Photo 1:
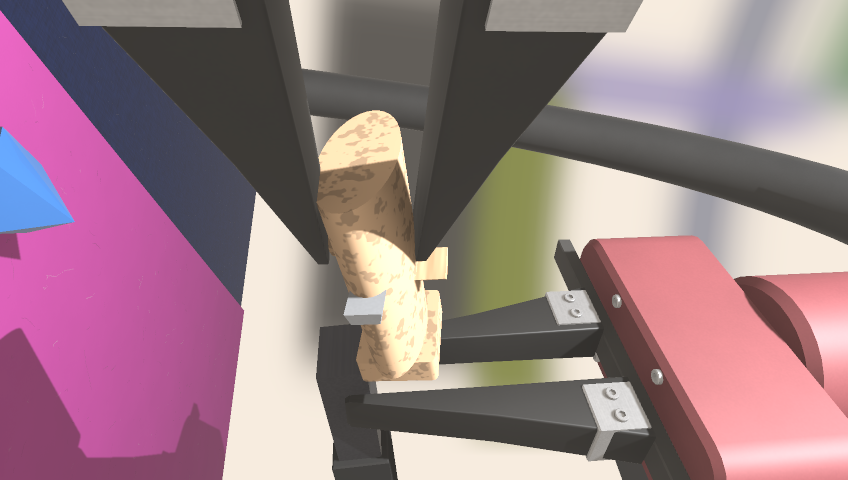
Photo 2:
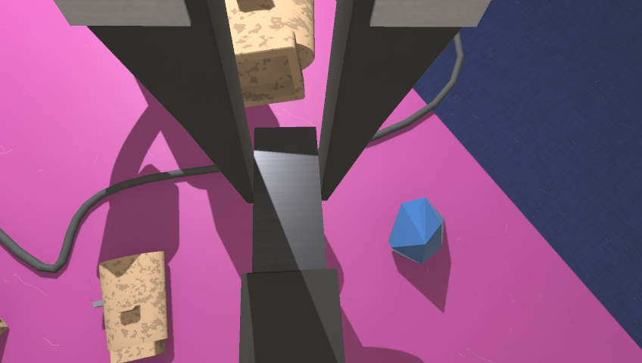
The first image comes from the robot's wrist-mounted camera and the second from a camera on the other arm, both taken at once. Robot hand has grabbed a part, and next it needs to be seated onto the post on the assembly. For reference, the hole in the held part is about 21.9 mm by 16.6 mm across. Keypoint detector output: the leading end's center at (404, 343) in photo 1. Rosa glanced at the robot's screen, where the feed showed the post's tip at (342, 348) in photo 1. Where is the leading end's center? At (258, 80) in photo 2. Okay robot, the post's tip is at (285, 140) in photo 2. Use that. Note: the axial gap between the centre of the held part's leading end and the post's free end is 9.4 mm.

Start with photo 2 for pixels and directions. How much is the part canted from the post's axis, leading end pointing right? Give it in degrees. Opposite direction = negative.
0

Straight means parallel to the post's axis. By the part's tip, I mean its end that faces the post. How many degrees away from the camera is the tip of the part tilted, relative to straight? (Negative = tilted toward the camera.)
-5°

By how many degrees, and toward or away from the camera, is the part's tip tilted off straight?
5 degrees, toward the camera.

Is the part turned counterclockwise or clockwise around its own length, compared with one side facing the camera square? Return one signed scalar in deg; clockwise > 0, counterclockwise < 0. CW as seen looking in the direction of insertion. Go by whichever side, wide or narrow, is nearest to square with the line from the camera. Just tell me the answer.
15

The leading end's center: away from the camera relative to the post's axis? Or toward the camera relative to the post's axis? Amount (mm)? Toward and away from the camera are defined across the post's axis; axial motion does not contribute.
Toward, 20 mm

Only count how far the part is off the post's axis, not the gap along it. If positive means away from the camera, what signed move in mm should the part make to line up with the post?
+20 mm

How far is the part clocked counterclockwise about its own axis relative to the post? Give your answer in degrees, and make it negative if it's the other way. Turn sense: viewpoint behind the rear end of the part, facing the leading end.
-10

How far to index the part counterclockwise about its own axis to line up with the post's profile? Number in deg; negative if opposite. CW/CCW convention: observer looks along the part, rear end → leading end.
10

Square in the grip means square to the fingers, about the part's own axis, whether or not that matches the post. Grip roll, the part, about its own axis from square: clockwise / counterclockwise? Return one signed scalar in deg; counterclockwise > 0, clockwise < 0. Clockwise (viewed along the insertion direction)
-10
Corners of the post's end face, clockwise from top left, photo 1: (319, 327), (366, 322), (366, 372), (315, 378)
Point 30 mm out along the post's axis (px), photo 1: (327, 282)
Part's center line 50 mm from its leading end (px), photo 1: (372, 212)
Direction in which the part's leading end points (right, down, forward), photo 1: [0.13, 0.77, 0.63]
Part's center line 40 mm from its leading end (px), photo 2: (260, 8)
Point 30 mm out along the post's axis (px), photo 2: (283, 77)
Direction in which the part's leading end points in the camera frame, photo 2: [0.07, 0.83, -0.55]
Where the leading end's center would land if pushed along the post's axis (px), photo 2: (258, 103)
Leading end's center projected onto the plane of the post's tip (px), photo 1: (406, 362)

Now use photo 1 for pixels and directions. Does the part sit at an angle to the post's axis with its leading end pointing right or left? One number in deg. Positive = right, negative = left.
5
